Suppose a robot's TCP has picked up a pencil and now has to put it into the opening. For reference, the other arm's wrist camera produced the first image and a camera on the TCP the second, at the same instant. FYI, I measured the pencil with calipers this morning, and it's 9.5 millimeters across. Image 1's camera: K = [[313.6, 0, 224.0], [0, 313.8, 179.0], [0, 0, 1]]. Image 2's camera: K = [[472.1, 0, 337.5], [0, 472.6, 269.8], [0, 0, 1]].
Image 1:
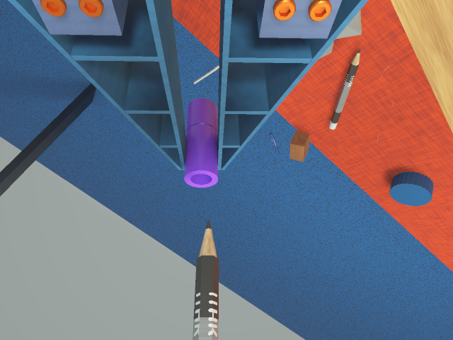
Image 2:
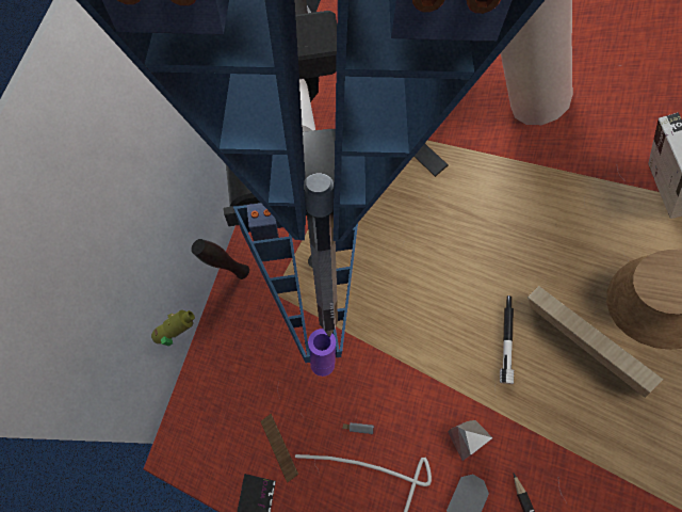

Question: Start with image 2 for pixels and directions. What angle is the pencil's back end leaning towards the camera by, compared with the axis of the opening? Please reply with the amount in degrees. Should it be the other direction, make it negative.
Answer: -3
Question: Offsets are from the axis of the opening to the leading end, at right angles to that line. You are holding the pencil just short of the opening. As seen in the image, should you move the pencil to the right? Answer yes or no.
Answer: No
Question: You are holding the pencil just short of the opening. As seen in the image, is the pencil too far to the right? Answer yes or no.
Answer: Yes
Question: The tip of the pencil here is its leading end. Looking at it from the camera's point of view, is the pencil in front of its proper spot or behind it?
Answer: front
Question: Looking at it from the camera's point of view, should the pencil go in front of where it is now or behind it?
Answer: behind
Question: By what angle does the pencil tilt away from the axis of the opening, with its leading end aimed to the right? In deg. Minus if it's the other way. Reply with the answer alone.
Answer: 2
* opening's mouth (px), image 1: (201, 179)
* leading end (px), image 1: (208, 220)
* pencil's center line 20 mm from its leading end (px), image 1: (207, 263)
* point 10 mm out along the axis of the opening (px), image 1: (201, 198)
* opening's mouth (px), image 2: (322, 342)
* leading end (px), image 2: (329, 336)
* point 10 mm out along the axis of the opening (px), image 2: (321, 336)
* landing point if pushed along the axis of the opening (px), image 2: (329, 348)
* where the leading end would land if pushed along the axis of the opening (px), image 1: (208, 183)
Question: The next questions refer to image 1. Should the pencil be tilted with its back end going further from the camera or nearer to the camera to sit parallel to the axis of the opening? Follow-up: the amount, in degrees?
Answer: 3° further
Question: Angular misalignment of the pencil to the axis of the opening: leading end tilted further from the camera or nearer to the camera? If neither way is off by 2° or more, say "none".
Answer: further
